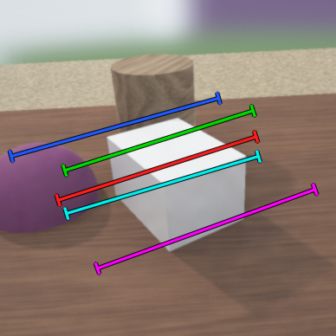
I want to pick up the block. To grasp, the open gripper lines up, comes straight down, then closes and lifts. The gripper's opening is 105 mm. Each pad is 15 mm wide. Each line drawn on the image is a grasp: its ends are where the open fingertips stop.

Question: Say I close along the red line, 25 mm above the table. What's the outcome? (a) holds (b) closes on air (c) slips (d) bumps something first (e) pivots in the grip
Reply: a
